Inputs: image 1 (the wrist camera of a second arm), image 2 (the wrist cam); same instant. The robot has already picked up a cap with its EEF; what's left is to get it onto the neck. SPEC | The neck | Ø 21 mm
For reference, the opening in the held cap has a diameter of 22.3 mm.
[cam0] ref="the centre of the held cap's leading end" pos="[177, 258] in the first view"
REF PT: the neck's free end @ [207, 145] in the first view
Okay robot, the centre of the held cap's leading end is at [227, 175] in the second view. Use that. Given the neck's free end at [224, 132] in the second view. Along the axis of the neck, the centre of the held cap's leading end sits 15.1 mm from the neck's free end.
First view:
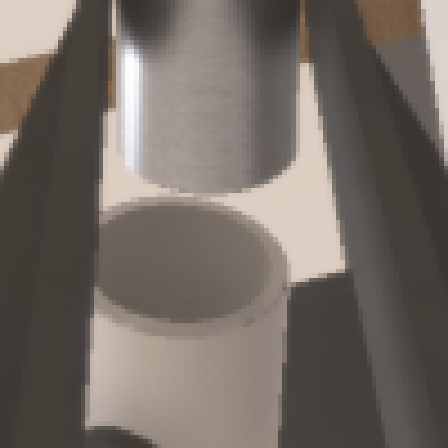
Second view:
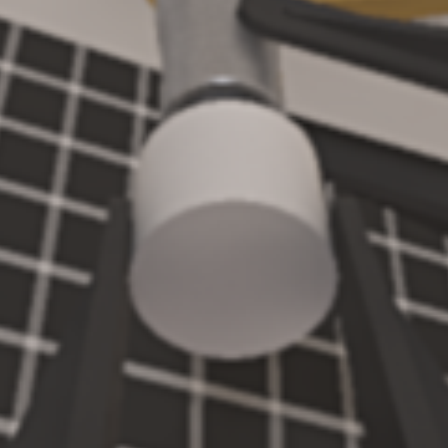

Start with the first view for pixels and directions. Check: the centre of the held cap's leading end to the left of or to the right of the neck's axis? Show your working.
Leading end at [177, 258], neck at [207, 145]
Gap along the axis ≈ 15.1 mm
Pushed straight on, it lands at [177, 141]
Its miss has a component of 29.6 px to the left
Scale that way ≈ 8.59 px/mm
Offset = 29.6 / 8.59 = 3.4 mm
So: Left

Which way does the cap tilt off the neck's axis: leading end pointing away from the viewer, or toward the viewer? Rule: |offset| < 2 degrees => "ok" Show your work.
Leading end at [177, 258]
20 mm back along its center line: [169, 406]
If it were straight, that would be at [176, 407]
The difference has a component of 1.2 px away from the viewer
At about 6.04 px/mm, that's 1.2 / 6.04 = 0.2 mm
Its tail end leans asin(0.2 / 20) = 1° that way, so its leading end points toward the viewer
So: ok

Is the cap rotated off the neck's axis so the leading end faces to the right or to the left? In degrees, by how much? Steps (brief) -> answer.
Leading end at [177, 258]
20 mm back along its center line: [169, 406]
If it were straight, that would be at [176, 407]
The difference has a component of 7.0 px to the left
At about 8.2 px/mm, that's 7.0 / 8.2 = 0.9 mm
Its tail end leans asin(0.9 / 20) = 3° that way, so its leading end points to the right
So: Right, 3 degrees
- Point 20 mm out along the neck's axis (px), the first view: [205, 301]
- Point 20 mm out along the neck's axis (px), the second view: [228, 216]
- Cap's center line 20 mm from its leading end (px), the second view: [232, 269]
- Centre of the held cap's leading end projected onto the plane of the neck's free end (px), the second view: [223, 114]
